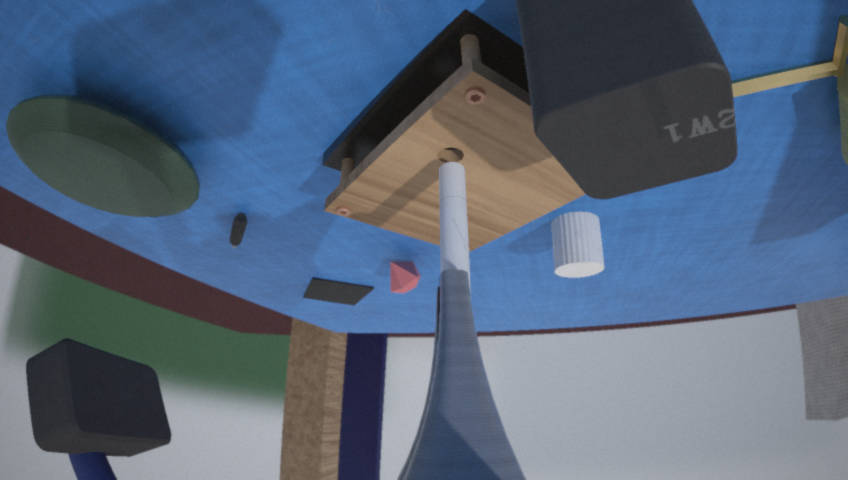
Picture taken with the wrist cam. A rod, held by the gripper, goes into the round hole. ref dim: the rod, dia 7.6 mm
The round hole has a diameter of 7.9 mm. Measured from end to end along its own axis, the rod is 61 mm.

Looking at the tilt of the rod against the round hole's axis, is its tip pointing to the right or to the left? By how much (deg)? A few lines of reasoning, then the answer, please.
Tip at (451, 168)
30 mm back along its center line: (454, 264)
If it were straight, that would be at (454, 264)
The difference has a component of 0.2 px to the right
At about 3.85 px/mm, that's 0.2 / 3.85 = 0.1 mm
Its back end leans asin(0.1 / 30) = 0° that way
So: 0°
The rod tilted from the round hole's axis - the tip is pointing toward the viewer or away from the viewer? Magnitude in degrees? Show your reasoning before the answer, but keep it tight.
If it were straight, the rod would be seen about 55° from end-on
It's seen about 56° from end-on
Its back end leans 56 - 55 = 1° away from the viewer, so its tip points toward the viewer
So: 1° toward
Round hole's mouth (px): (450, 155)
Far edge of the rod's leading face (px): (451, 174)
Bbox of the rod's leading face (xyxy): [440, 161, 462, 174]
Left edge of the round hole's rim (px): (437, 156)
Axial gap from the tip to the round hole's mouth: 4.0 mm
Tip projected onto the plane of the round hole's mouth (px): (451, 156)
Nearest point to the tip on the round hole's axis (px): (451, 166)
